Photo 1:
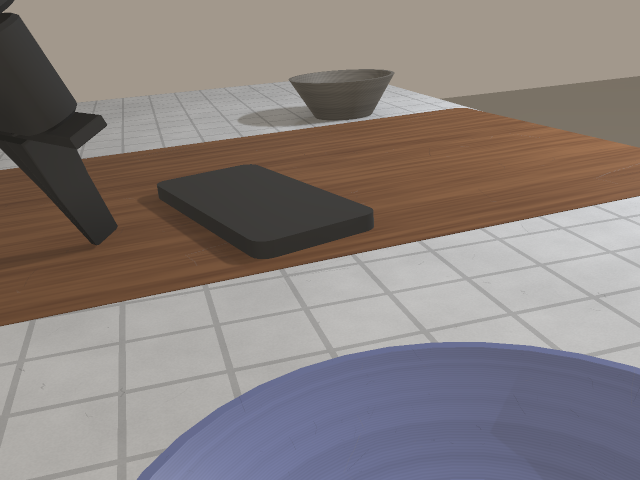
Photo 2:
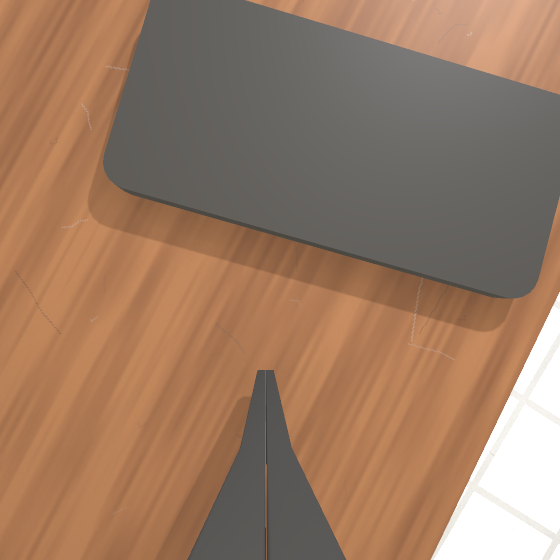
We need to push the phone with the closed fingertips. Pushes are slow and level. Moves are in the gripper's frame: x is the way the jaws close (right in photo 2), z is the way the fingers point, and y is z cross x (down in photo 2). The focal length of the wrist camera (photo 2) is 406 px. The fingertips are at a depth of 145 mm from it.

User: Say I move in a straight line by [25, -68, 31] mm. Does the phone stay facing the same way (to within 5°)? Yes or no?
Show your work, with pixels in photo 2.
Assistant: The push goes from [265, 387] to [334, 179].
In photo 2, it goes mostly up.
The center of mass is at [343, 145].
The push's line passes through the center of mass.
Pushing up, through the center of mass, slides it with almost no turn.
Answer: Yes

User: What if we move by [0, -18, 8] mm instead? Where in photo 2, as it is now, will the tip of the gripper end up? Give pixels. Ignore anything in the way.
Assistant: [265, 331]

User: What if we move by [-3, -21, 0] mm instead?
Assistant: [257, 336]
